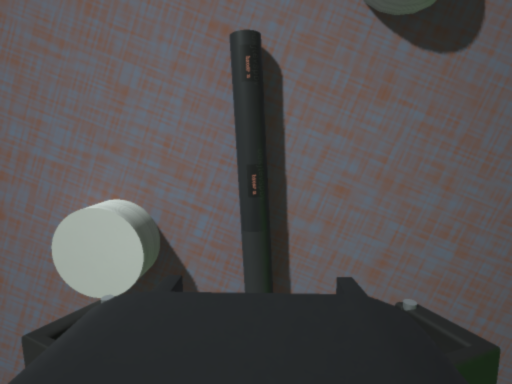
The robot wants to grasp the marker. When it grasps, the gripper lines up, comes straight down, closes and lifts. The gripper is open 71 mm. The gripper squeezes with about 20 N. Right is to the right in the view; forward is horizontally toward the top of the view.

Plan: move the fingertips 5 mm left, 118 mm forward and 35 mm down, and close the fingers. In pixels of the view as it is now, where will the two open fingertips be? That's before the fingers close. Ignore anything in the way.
(185, 42) and (321, 38)

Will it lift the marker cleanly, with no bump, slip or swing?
Yes.

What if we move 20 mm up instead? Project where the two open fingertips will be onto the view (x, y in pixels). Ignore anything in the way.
(168, 306) and (346, 309)

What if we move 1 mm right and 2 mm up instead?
(183, 286) and (339, 288)

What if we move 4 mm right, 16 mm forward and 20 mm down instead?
(200, 238) and (338, 238)

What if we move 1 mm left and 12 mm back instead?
(181, 308) and (333, 311)

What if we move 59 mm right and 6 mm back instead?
(309, 299) and (469, 302)

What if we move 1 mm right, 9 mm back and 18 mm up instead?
(174, 324) and (347, 327)

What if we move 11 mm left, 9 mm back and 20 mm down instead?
(174, 283) and (307, 285)
